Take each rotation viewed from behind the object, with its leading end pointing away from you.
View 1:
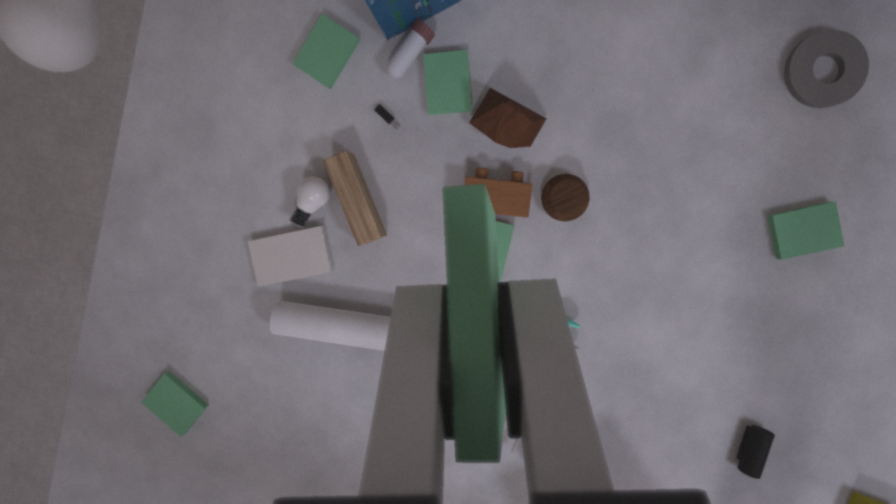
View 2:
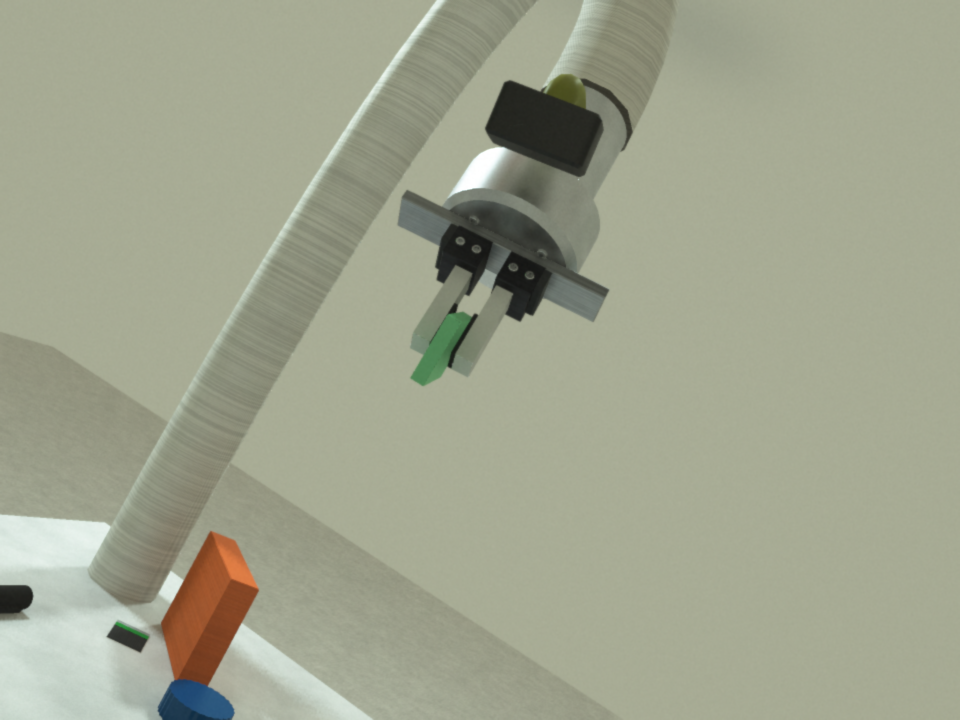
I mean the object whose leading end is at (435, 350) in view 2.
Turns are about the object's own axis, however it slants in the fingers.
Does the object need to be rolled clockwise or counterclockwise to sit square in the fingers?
Clockwise

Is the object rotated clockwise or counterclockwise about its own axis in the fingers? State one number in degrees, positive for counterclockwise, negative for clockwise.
5
